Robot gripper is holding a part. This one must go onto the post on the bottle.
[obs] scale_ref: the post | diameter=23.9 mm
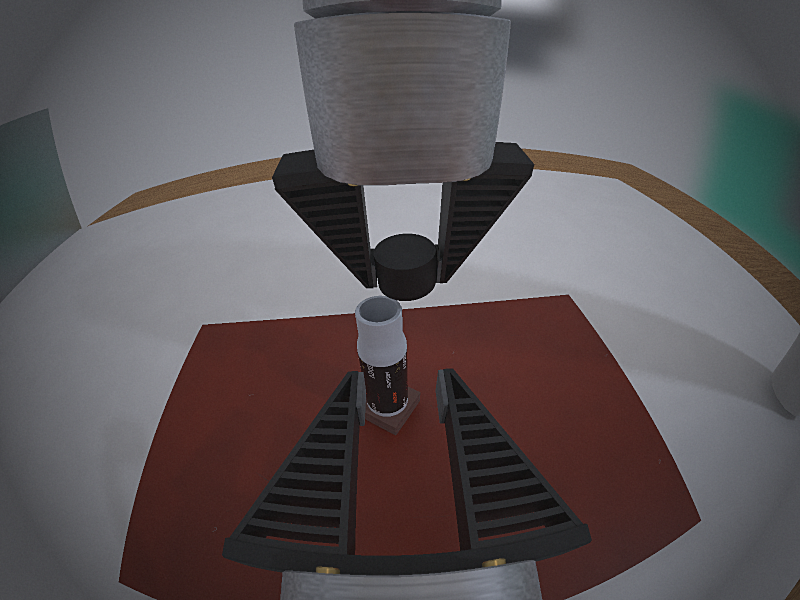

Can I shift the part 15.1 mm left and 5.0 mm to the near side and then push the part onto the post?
Not yet. Tilt the part's upper end 3° right and 6° to the far side, pivoting on its leading end. Then make that move, and push it straight on.

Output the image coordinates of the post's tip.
[378, 309]

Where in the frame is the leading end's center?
[407, 281]

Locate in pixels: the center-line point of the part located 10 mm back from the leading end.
[405, 265]

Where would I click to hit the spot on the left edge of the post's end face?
[355, 310]

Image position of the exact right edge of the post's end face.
[400, 308]

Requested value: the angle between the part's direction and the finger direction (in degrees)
9

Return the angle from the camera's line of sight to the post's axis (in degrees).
51

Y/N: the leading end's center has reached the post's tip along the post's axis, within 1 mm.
No

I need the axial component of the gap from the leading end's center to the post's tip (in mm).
12.7

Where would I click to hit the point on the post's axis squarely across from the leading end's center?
[376, 289]

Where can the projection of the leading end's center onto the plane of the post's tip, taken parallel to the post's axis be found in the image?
[407, 301]
